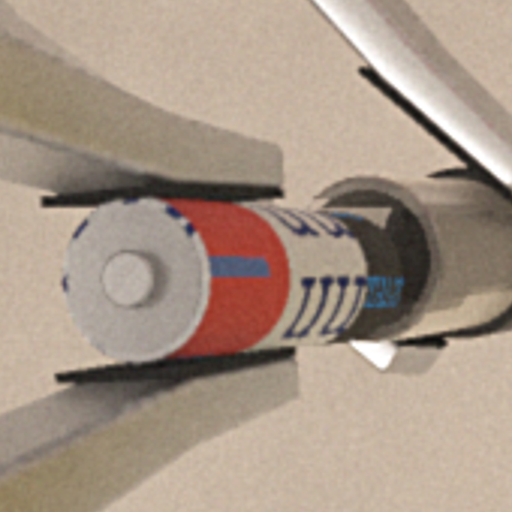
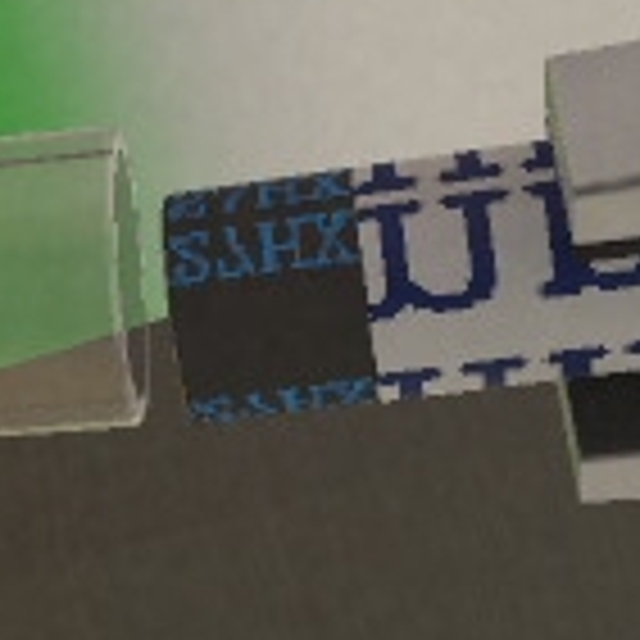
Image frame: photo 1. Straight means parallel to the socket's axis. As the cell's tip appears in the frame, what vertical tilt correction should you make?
Tip tilted up
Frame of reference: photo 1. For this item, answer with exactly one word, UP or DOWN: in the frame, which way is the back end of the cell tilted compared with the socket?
UP
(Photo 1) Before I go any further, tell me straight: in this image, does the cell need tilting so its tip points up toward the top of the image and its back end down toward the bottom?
Yes
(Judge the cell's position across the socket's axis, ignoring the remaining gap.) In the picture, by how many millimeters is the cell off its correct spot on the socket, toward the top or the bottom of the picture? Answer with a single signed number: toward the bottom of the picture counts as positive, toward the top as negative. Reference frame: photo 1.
+1.8 mm
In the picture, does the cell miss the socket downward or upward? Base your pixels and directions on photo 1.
It misses downward in the picture.
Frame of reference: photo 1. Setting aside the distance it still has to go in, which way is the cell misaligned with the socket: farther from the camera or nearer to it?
Farther
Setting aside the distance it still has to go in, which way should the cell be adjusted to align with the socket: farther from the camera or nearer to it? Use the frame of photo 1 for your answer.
Nearer
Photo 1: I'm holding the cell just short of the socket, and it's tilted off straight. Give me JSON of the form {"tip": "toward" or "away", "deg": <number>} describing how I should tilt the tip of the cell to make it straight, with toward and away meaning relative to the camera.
{"tip": "toward", "deg": 2}
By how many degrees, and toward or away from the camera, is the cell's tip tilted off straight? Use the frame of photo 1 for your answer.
2 degrees, away from the camera.
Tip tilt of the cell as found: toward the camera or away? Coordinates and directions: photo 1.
As found, the tip is tilted 2° away from the camera.
